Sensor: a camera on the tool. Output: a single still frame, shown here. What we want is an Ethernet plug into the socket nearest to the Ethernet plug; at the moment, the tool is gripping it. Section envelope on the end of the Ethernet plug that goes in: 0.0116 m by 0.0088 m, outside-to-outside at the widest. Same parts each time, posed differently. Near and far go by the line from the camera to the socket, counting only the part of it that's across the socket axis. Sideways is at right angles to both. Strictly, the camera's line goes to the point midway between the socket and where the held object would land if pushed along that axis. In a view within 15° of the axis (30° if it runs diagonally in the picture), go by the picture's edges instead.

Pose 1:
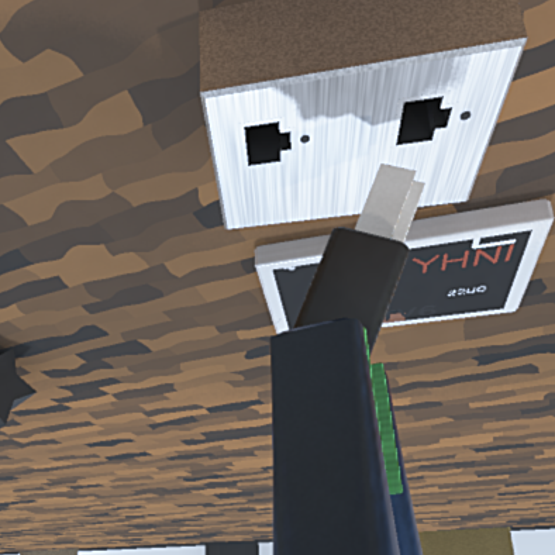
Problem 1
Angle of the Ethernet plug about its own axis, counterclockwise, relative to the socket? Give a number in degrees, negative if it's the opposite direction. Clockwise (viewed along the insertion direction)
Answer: -1

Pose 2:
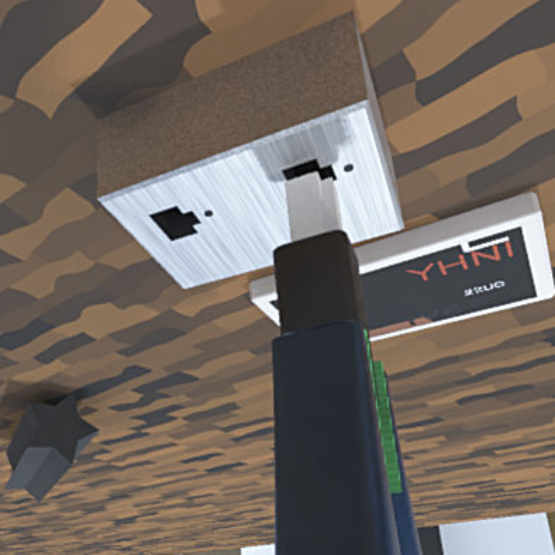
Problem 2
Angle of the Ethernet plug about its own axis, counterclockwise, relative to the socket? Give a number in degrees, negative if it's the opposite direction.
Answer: 0
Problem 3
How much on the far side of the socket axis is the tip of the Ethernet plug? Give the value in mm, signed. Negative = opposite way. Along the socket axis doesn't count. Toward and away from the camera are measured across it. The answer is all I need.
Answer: 0.0

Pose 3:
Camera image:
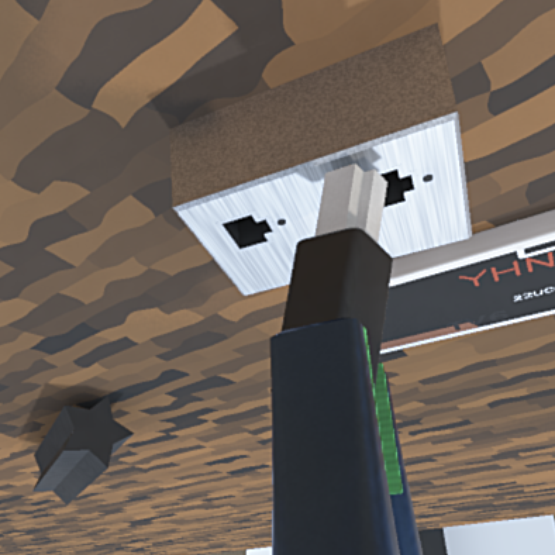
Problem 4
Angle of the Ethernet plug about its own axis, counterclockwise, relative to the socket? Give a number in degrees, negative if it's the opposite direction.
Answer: 18
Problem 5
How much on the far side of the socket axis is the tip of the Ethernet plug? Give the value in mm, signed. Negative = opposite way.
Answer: -9.0
